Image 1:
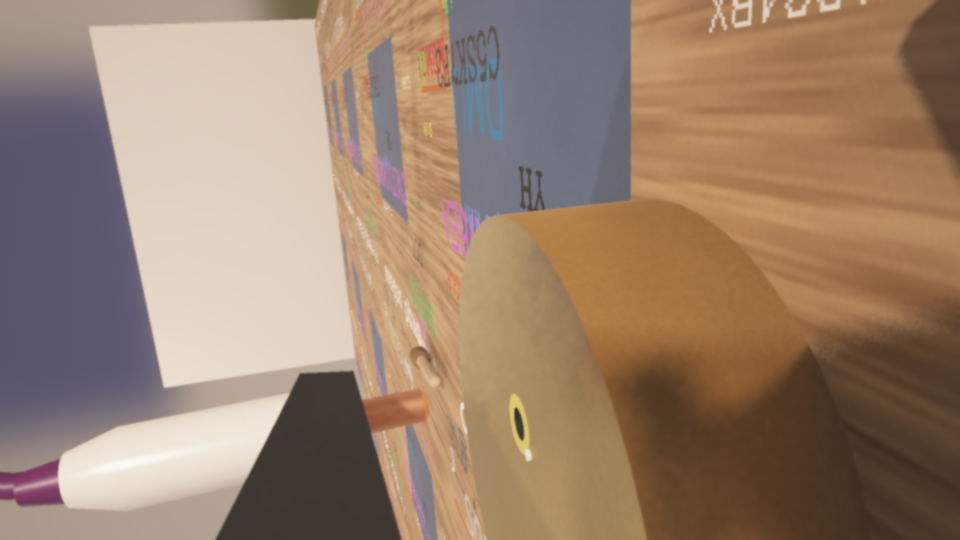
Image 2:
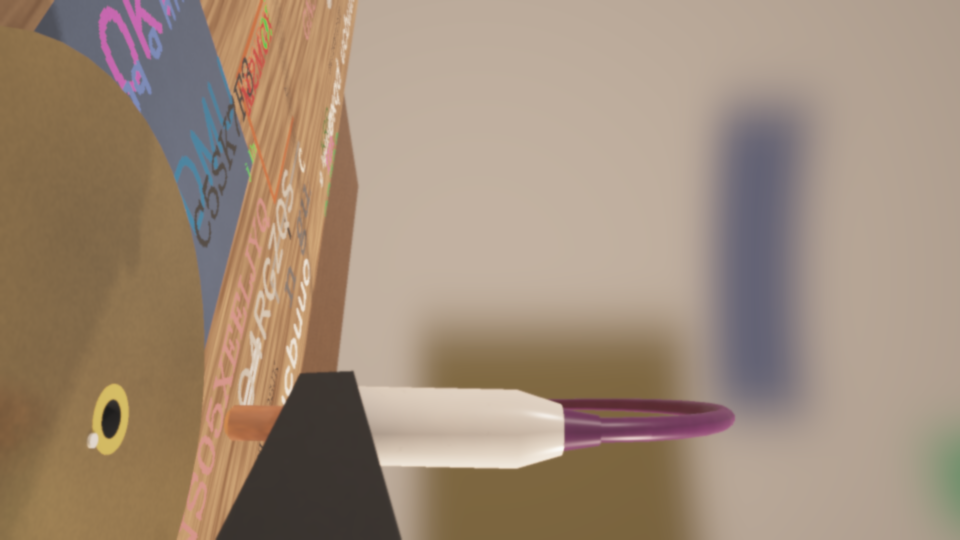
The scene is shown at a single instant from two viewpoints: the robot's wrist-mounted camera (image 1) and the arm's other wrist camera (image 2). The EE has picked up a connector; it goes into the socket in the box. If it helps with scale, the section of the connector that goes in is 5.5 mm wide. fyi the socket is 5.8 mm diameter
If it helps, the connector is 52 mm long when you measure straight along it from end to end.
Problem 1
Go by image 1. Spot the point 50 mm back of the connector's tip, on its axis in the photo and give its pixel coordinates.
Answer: [86, 475]

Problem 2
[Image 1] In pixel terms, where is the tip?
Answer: [426, 403]

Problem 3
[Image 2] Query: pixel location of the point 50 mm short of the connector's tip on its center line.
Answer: [546, 429]

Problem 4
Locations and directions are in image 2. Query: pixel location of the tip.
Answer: [228, 422]

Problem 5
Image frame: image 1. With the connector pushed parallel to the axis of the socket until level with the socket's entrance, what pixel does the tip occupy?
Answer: [514, 388]

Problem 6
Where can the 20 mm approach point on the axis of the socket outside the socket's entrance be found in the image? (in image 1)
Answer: [402, 446]

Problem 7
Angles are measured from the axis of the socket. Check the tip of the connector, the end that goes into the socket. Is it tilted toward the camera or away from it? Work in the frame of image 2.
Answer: Away from it

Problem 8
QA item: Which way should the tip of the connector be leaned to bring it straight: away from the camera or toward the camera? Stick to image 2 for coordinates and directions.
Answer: The tip should be leaned 1.8° toward the camera.

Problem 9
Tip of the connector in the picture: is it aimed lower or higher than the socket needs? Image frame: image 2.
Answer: higher

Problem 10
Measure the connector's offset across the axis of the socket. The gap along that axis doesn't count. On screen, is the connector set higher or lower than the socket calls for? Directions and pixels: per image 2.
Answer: lower

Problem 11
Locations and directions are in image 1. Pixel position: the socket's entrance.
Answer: [519, 424]

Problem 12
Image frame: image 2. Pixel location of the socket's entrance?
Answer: [111, 418]

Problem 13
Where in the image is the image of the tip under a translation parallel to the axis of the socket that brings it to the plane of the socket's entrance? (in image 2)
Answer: [130, 423]

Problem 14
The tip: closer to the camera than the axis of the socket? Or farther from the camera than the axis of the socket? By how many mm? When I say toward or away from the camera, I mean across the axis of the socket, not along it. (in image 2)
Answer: Farther, 6.0 mm

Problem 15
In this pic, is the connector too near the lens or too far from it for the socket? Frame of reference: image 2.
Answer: Too far

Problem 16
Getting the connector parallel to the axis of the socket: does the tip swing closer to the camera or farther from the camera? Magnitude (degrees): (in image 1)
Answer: Closer, 1.6°

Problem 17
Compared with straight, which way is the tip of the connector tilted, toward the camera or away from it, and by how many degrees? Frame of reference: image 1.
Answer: Away from the camera, 1.6°

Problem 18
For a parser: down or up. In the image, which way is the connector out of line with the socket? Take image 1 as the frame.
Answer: up

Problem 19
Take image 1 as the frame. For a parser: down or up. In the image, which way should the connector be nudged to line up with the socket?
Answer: down
